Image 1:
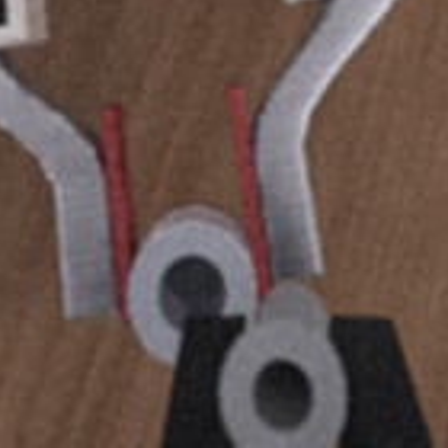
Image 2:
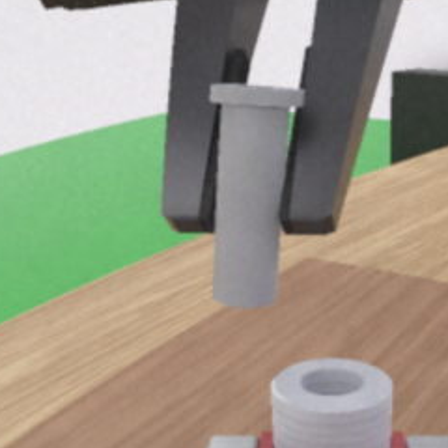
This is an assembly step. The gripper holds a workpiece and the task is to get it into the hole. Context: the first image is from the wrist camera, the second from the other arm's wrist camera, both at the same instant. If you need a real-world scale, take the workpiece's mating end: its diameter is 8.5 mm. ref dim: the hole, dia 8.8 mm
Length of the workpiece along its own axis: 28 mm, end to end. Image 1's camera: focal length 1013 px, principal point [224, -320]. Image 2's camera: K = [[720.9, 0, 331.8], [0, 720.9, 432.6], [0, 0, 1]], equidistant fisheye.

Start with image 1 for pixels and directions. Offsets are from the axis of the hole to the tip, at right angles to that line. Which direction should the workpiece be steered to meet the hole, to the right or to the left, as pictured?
It should be steered to the left.
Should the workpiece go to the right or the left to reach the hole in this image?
The left
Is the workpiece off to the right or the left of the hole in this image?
The right
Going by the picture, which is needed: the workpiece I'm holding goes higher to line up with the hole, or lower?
higher
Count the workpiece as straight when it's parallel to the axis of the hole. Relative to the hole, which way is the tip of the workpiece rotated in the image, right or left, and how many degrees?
Right, 6 degrees
